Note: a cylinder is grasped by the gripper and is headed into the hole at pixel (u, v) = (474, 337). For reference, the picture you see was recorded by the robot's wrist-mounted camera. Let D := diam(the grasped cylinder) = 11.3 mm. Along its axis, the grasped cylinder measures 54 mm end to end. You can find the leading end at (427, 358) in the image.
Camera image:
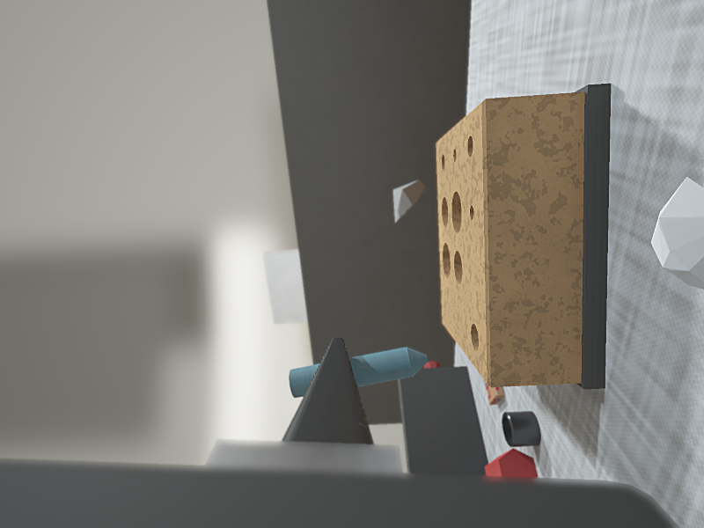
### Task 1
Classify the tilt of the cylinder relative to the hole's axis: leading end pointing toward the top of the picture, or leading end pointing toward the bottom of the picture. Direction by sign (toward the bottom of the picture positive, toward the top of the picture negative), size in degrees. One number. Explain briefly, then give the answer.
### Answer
Leading end at (427, 358)
50 mm back along its center line: (302, 381)
If it were straight, that would be at (298, 365)
The difference has a component of 17.4 px toward the bottom of the picture
At about 2.63 px/mm, that's 17.4 / 2.63 = 6.6 mm
Its tail end leans asin(6.6 / 50) = 8° that way, so its leading end points toward the top of the picture
=> -8
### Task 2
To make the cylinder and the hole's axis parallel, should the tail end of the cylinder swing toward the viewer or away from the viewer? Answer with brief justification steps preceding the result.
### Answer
If it were straight, the cylinder would be seen about 82° from end-on
It's seen about 87° from end-on
Its tail end leans 87 - 82 = 5° away from the viewer, so its leading end points toward the viewer
=> Toward
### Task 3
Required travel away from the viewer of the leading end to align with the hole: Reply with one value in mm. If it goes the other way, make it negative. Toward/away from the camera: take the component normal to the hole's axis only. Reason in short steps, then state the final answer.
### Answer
Leading end at (427, 358), hole at (474, 337)
Gap along the axis ≈ 22.5 mm
Pushed straight in, it lands at (485, 355)
Its miss has a component of 8.9 px toward the viewer
Scale that way ≈ 0.67 px/mm
Offset = 8.9 / 0.67 = 13.3 mm
=> 13.3
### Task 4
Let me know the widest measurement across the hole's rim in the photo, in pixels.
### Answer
28
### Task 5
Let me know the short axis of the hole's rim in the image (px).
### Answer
7
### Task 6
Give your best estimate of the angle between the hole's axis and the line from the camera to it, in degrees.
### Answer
75
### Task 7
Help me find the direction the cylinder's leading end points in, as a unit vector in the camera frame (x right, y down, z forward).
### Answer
[0.98, -0.20, -0.08]
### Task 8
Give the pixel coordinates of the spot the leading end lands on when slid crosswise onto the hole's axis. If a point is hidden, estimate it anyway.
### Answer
(421, 340)
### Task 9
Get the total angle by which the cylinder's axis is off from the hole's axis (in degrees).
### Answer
9
